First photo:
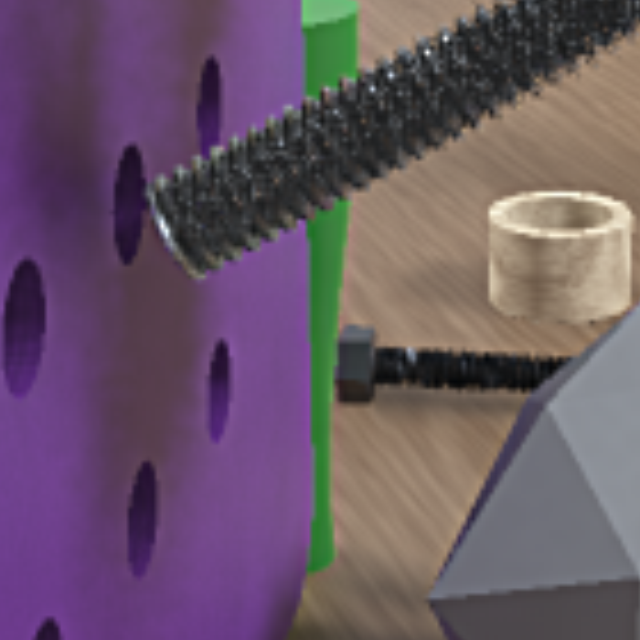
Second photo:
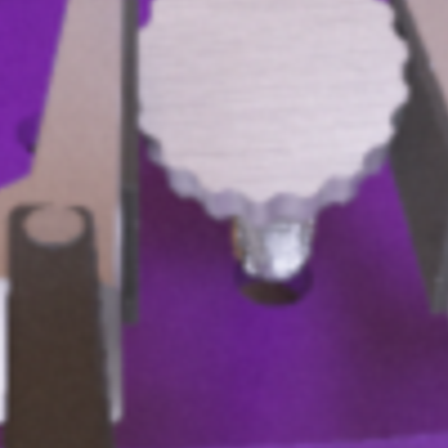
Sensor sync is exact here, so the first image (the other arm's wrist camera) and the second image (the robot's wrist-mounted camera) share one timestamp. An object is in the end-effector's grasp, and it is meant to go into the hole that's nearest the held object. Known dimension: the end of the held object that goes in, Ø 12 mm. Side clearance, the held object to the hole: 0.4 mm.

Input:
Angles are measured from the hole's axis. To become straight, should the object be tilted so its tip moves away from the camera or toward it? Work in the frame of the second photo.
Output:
It should be tilted so its tip moves toward the camera.
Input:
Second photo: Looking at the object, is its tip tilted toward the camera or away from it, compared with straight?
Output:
away
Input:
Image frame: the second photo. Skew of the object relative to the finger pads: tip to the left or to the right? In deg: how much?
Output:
Right, 6°
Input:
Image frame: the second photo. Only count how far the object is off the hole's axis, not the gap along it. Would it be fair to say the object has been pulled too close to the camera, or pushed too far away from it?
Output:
pushed
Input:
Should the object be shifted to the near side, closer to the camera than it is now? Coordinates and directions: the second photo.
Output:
Yes
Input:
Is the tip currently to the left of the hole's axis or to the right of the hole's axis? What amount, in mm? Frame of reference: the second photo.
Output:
Left, 0.8 mm
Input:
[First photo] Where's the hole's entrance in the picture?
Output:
[129, 203]
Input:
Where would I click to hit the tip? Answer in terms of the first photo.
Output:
[171, 233]
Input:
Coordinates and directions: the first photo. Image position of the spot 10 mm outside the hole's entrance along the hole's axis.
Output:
[222, 208]
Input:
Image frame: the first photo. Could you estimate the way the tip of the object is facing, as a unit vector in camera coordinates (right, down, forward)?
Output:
[-0.86, 0.48, 0.19]
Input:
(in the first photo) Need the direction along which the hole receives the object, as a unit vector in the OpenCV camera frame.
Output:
[-0.97, -0.03, 0.24]
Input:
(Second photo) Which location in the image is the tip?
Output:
[273, 245]
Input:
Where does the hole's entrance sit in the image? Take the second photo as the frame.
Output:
[273, 277]
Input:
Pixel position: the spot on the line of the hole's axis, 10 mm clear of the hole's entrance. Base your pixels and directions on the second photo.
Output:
[279, 235]
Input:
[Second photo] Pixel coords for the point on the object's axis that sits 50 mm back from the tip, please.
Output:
[270, 147]
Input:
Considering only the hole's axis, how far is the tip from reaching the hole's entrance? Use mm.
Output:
4.3 mm
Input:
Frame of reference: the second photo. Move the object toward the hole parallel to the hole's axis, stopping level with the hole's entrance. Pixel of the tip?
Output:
[270, 263]
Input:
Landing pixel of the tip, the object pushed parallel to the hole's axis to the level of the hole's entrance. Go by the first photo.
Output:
[131, 231]
